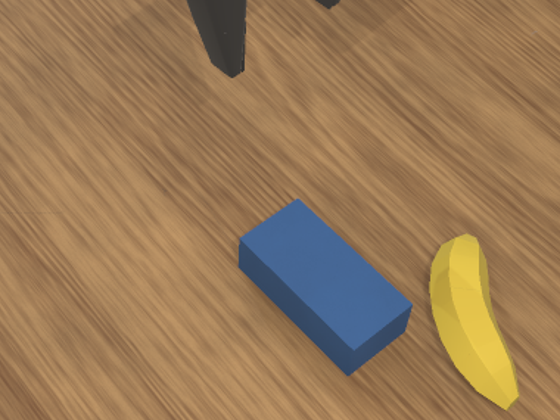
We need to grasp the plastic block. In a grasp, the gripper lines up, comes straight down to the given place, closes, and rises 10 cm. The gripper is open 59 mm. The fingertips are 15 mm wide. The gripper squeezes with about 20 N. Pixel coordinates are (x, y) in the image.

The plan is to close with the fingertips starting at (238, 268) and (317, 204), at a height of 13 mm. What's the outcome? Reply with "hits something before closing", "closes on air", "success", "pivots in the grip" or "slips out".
success
